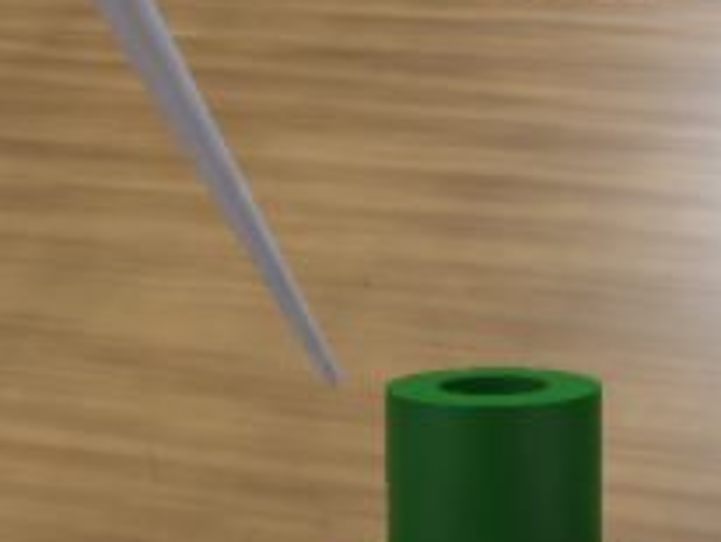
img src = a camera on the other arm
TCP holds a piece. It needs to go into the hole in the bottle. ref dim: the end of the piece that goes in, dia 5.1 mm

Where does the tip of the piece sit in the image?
(335, 382)
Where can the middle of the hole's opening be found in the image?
(493, 385)
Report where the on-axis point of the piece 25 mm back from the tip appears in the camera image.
(135, 22)
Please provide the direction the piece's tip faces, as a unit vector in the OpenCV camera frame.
[0.49, 0.86, -0.10]
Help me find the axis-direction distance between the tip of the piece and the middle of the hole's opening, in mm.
1.4 mm
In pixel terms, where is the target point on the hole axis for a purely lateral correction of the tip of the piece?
(492, 363)
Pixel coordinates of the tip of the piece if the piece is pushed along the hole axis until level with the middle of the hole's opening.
(335, 405)
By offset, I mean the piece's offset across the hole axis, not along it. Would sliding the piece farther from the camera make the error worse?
No
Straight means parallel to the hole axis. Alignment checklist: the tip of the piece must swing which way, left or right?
left
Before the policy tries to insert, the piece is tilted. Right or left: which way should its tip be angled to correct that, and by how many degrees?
Left, 29 degrees
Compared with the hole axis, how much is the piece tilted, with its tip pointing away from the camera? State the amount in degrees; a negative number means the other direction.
-12
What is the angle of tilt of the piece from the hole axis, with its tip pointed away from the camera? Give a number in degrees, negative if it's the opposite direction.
-12
